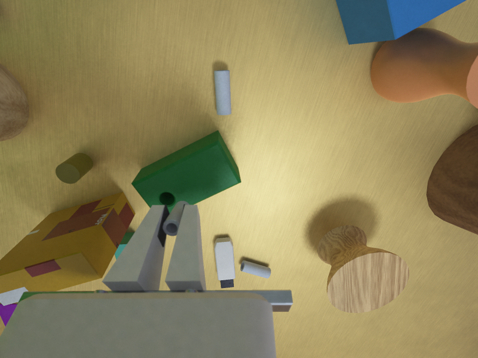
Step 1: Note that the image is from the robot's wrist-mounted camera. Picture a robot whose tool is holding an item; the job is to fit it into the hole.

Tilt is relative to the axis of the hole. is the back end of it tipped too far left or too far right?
left
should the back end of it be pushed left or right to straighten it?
right
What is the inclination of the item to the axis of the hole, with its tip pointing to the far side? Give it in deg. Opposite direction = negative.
6.7
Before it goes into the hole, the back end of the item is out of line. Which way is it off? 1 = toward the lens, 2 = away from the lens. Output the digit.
1
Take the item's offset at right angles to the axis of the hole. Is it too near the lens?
Yes
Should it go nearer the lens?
No
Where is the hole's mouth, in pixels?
(166, 199)
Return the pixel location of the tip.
(182, 208)
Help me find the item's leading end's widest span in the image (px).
16
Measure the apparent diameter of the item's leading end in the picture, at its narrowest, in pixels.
14
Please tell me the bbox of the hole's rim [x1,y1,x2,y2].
[158, 192, 174, 206]
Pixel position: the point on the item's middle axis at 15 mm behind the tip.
(176, 218)
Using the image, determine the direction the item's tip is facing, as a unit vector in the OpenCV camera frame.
[0.00, -0.29, 0.96]
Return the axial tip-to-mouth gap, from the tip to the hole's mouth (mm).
12
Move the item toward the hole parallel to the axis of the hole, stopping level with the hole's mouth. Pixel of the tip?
(184, 198)
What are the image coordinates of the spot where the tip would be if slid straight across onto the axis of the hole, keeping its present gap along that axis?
(163, 209)
